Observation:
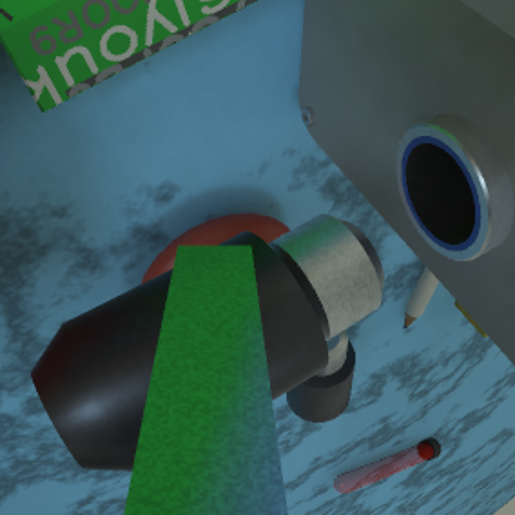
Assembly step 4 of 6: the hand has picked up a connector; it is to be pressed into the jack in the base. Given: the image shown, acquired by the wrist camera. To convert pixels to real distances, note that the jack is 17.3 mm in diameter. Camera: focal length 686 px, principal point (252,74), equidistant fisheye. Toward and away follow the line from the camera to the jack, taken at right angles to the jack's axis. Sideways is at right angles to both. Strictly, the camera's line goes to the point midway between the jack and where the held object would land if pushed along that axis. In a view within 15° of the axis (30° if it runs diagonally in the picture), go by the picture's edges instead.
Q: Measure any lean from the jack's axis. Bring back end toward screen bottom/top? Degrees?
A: Toward screen top, 7°

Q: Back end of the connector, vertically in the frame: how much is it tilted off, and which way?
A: 7°, down

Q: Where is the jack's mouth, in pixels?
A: (438,194)

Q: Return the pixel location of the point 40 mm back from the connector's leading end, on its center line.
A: (118,390)

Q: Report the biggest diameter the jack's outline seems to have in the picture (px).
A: 107 px

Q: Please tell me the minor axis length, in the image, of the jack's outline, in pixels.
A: 60 px

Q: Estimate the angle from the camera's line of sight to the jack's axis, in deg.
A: 56°

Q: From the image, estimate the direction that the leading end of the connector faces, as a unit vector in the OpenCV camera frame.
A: [0.84, -0.38, 0.37]

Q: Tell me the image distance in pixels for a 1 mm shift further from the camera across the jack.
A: 3.5

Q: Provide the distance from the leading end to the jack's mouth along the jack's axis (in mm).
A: 16.5 mm

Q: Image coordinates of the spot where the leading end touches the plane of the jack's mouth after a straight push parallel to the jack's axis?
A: (443,215)

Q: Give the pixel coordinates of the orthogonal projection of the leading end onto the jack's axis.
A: (353,232)
